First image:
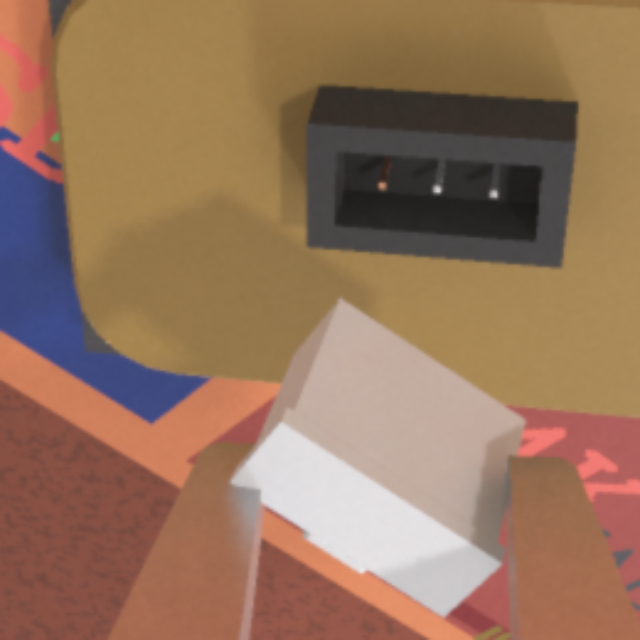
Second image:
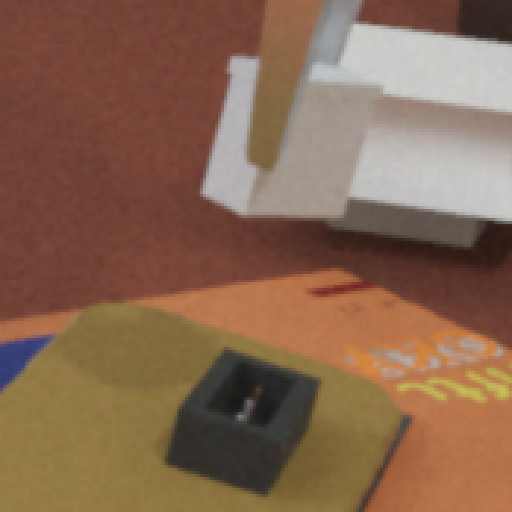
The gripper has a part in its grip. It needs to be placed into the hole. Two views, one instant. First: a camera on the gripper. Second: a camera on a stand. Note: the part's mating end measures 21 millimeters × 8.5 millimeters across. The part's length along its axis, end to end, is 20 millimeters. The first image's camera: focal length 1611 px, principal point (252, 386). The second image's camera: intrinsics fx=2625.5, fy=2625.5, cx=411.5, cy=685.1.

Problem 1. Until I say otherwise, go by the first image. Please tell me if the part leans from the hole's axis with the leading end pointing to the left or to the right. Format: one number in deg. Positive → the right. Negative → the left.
5.3
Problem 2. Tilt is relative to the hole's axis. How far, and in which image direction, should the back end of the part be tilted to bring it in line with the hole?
5.3° to the right
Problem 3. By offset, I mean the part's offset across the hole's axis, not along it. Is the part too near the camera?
No
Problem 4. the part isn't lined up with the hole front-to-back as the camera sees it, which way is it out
back, away from the camera
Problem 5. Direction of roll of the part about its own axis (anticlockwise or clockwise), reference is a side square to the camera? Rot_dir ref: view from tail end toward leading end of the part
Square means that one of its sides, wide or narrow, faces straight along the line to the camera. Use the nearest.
clockwise
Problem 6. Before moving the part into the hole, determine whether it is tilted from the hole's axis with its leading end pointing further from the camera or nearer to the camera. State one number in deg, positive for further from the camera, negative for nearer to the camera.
-0.9
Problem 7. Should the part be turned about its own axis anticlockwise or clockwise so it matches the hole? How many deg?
31.2° anticlockwise
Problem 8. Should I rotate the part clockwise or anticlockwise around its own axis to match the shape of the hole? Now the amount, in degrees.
31.2° anticlockwise
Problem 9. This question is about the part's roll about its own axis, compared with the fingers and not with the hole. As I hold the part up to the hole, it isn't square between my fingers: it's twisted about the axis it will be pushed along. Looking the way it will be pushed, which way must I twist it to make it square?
Counterclockwise
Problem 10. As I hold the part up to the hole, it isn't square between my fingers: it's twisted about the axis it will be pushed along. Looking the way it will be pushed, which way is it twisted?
Clockwise
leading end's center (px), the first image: (409, 384)
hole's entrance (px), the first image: (436, 197)
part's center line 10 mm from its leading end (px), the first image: (387, 451)
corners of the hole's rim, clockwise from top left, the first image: (335, 151), (543, 166), (535, 242), (334, 226)
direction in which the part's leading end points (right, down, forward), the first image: [0.27, -0.60, 0.75]
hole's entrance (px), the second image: (252, 393)
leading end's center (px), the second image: (273, 207)
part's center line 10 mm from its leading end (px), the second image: (291, 138)
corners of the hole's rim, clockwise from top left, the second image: (239, 360), (298, 379), (265, 428), (203, 408)
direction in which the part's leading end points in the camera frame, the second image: [-0.27, 0.89, 0.37]
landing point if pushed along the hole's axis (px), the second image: (226, 385)
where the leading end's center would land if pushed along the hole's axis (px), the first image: (436, 227)
